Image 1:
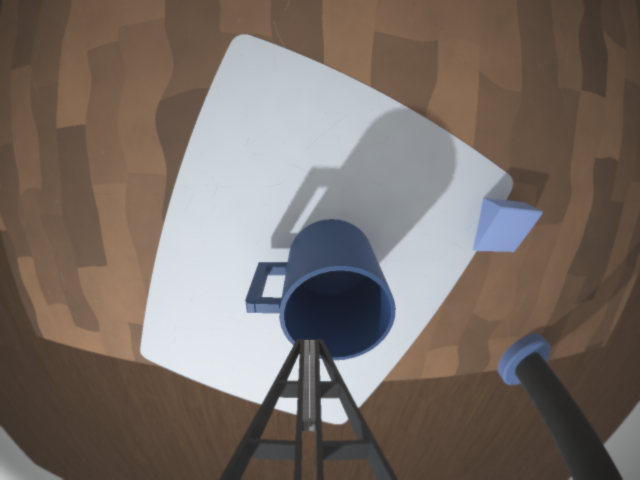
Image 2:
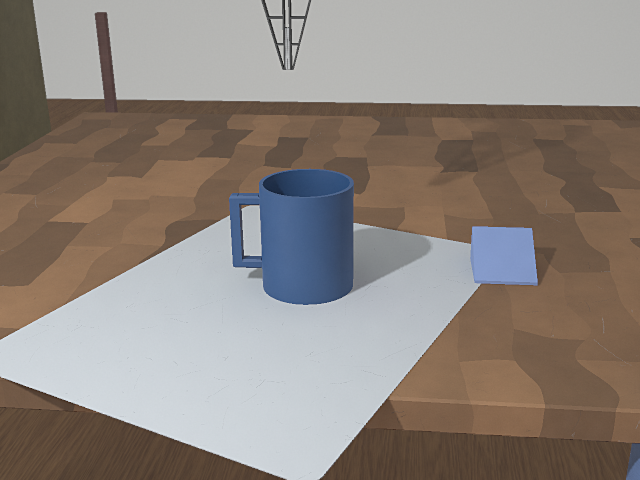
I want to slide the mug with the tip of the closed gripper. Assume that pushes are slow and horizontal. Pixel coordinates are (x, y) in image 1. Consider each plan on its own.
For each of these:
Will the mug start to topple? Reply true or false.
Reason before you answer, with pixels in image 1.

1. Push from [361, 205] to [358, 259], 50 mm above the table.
Center of mass: [326, 279]
The push is 50 mm up, and the edge of the base is 40 mm past the center of mass.
Tipping takes table friction over about 0.8, and most tables have less.
Answer: false

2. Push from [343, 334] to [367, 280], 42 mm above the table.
Center of mass: [326, 279]
The push is 42 mm up, and the edge of the base is 43 mm past the center of mass.
Tipping takes table friction over about 1.0, and most tables have less.
Answer: false

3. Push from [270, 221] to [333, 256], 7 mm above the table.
Center of mass: [326, 279]
The push is 7 mm up, and the edge of the base is 46 mm past the center of mass.
Tipping takes table friction over about 6.6, and most tables have less.
Answer: false

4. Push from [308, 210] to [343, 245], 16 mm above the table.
Center of mass: [326, 279]
The push is 16 mm up, and the edge of the base is 47 mm past the center of mass.
Tipping takes table friction over about 2.9, and most tables have less.
Answer: false

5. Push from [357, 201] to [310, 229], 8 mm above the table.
Center of mass: [326, 279]
The push is 8 mm up, and the edge of the base is 40 mm past the center of mass.
Tipping takes table friction over about 5.0, and most tables have less.
Answer: false
